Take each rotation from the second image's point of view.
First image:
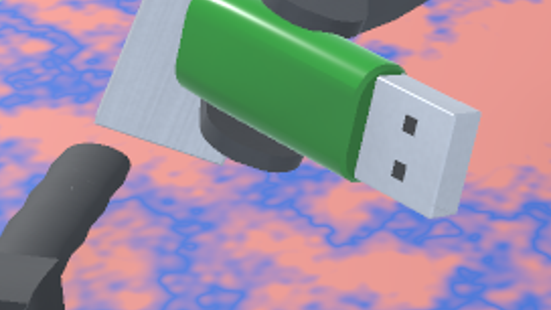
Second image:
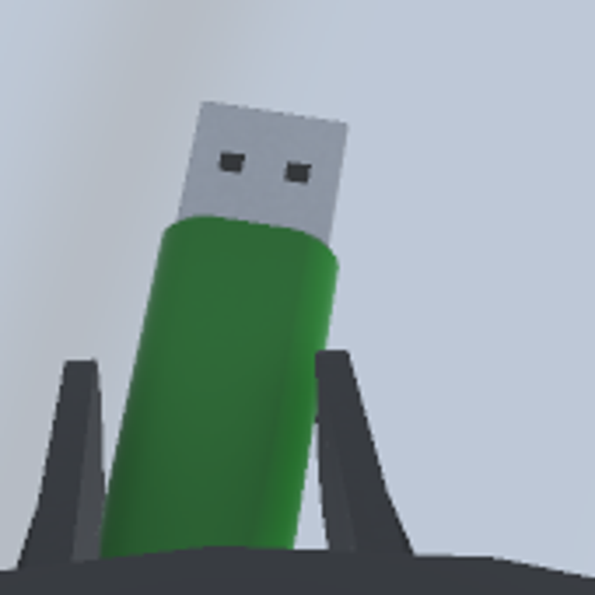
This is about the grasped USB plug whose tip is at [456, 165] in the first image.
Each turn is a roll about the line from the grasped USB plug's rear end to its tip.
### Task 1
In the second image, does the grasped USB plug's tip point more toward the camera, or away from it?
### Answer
away
